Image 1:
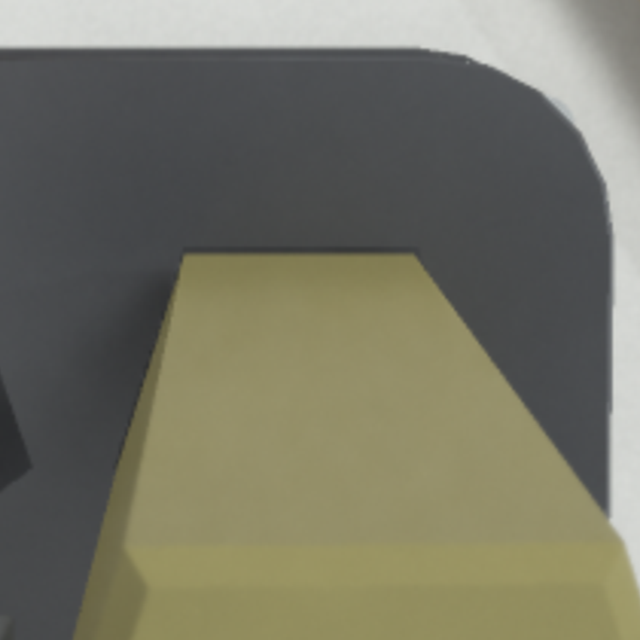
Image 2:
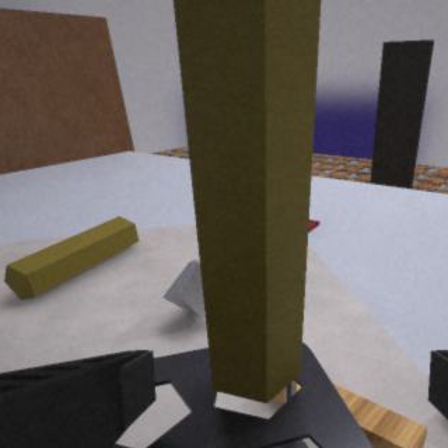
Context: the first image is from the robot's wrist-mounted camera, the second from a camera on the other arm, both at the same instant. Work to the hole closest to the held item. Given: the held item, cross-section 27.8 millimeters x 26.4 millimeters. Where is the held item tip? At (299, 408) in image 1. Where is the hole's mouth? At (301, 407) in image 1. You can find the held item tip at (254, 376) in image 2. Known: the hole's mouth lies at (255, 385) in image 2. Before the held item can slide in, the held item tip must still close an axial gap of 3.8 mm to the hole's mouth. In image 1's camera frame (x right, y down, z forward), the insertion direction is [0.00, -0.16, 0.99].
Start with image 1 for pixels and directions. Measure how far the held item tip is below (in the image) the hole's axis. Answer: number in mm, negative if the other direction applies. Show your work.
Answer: Tip at (299, 408), hole at (301, 407)
Gap along the axis ≈ 3.8 mm
Pushed straight in, it lands at (300, 402)
Its miss has a component of 5.6 px up in the image
Scale that way ≈ 12.81 px/mm
Offset = 5.6 / 12.81 = 0.4 mm
Answer: -0.4
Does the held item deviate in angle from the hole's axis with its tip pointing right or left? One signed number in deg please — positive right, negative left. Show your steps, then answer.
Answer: Tip at (299, 408)
50 mm back along its center line: (318, 527)
If it were straight, that would be at (279, 526)
The difference has a component of 38.8 px right
At about 17.06 px/mm, that's 38.8 / 17.06 = 2.3 mm
Its rear end leans asin(2.3 / 50) = 3° that way, so its tip points left
Answer: -3
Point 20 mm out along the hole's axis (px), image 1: (294, 446)
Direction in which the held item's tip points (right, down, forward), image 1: [-0.05, -0.17, 0.99]
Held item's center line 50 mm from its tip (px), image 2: (250, 220)
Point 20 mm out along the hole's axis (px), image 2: (251, 334)
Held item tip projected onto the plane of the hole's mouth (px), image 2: (255, 385)
